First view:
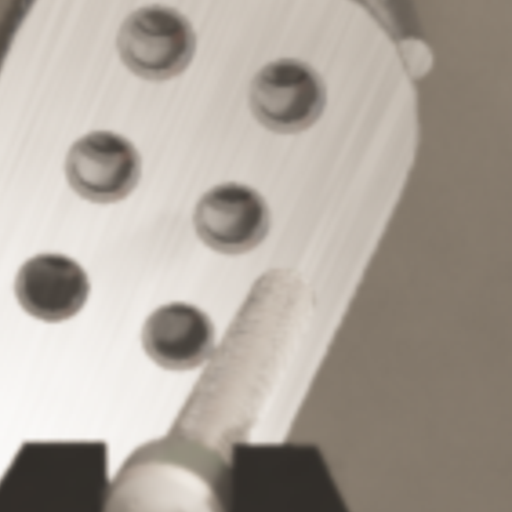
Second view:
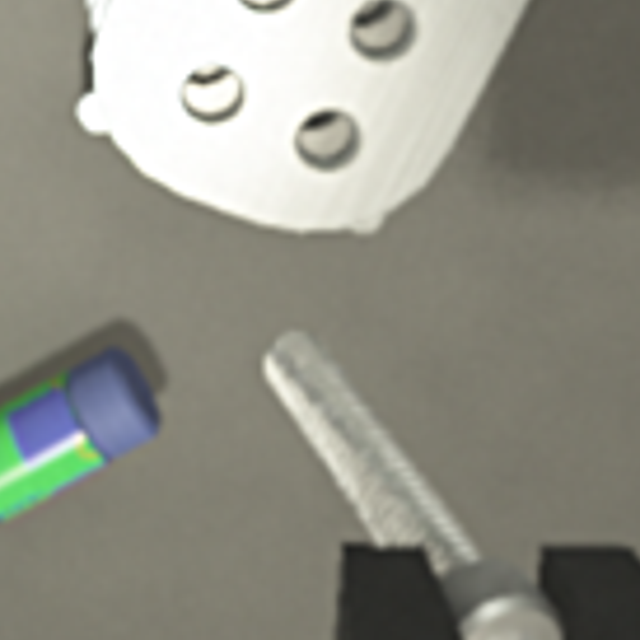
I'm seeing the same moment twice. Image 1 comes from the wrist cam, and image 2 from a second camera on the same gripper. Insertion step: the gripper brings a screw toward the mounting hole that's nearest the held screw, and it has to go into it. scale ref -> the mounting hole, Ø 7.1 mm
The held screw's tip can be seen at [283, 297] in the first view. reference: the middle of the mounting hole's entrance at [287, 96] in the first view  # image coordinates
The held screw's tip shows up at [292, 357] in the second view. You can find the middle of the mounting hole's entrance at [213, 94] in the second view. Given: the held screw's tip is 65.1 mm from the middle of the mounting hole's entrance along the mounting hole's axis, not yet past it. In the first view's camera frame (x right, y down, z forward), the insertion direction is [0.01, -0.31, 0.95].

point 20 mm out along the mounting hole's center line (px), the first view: [292, 150]
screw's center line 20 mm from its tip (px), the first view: [233, 391]
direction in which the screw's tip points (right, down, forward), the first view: [0.23, -0.31, 0.92]
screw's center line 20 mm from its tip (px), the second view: [377, 476]
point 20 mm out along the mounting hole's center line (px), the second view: [226, 155]
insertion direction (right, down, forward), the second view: [-0.02, -0.28, 0.96]
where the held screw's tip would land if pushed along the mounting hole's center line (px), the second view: [229, 103]
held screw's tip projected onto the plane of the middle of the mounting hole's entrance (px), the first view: [269, 86]

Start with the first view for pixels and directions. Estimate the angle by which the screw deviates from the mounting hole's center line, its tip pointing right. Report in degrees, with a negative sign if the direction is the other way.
13.0

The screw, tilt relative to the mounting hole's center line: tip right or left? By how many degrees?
right, 13.0 deg

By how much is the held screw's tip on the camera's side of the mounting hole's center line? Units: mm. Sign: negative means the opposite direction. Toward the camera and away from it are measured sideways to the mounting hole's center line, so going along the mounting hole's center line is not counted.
1.4

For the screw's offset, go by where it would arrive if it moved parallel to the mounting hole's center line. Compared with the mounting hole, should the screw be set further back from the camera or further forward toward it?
Further back
